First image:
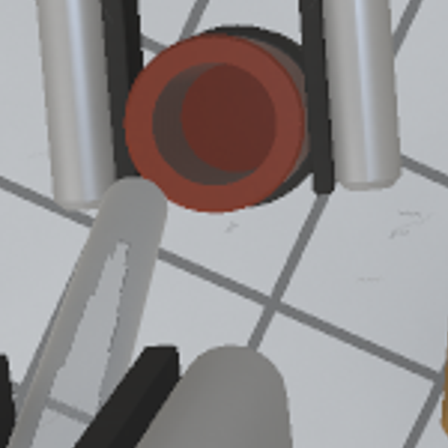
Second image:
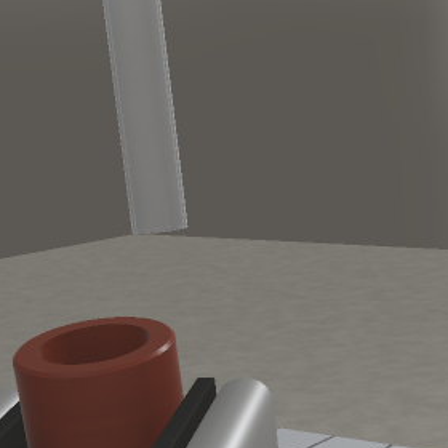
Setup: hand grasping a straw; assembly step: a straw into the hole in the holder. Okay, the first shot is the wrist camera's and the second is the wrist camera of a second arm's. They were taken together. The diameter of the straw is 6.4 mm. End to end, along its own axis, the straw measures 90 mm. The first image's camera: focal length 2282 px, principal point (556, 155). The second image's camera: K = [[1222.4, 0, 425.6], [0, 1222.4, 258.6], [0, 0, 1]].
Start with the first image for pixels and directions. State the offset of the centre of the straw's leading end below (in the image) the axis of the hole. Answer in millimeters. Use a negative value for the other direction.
8

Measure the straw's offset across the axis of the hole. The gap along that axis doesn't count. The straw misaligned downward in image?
Yes

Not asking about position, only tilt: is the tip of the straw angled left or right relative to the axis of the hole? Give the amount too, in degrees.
2° left

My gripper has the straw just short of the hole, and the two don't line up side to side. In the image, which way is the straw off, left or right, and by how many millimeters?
Left, 7 mm

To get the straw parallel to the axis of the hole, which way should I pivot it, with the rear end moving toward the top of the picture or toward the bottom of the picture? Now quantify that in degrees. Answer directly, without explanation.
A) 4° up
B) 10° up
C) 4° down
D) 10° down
B
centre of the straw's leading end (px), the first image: (134, 209)
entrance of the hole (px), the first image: (214, 123)
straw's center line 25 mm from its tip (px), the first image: (113, 275)
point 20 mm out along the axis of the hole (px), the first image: (196, 129)
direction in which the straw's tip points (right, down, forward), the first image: [-0.11, -0.20, 0.97]
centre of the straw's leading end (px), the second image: (160, 229)
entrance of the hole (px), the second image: (94, 343)
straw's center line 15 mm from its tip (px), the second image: (144, 101)
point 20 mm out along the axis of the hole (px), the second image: (66, 173)
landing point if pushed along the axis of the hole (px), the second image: (172, 317)
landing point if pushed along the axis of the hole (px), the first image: (147, 202)

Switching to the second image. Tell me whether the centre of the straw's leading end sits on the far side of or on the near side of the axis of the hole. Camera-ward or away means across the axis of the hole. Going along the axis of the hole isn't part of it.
far side

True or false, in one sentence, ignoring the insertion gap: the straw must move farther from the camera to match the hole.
False, it must not move farther from the camera.
